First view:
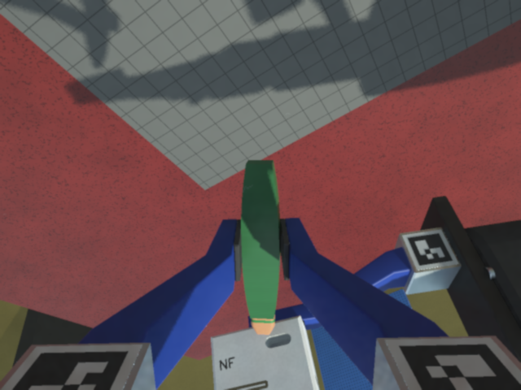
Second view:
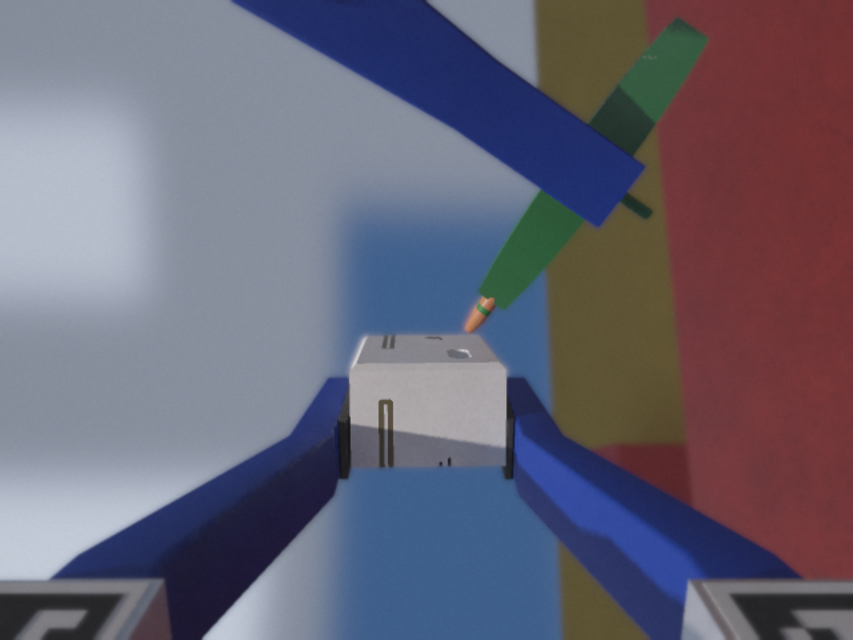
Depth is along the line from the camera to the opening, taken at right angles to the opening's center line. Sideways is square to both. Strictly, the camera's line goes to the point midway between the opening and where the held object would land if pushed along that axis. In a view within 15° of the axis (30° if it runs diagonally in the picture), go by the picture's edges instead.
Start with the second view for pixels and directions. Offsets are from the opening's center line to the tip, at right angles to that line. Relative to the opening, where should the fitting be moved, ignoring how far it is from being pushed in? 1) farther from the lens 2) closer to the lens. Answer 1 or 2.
2
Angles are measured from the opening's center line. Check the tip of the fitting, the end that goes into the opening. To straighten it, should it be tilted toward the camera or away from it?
Toward the camera
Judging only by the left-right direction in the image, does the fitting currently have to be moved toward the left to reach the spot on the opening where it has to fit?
Yes
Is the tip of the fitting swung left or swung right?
It's swung left.
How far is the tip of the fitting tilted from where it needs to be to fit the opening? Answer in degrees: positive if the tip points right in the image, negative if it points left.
-34°
